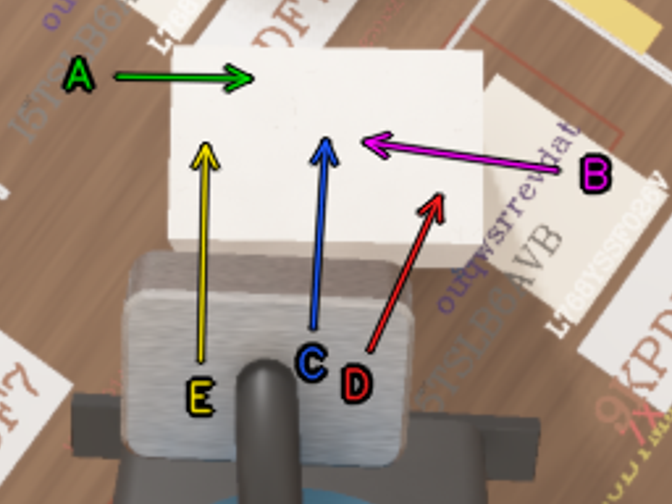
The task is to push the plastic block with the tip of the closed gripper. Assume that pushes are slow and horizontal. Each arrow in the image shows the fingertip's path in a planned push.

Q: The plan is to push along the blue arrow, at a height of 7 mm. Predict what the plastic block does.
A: It slides along with almost no turn.
